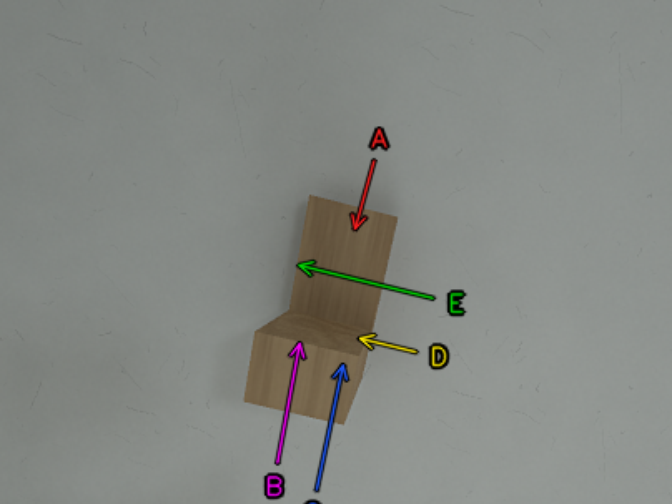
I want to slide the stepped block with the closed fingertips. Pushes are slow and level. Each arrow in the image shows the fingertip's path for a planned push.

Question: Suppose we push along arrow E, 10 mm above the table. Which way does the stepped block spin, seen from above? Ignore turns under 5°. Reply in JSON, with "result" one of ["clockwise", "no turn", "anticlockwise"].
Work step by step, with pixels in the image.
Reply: The push goes from (433, 298) to (299, 265).
In the image, it goes mostly left.
The center of mass is at (325, 328). Projected to the push's height, it's at (331, 321).
The push's line passes above the center of mass.
Pushing left, above the center of mass, turns it counterclockwise.
Answer: {"result": "anticlockwise"}
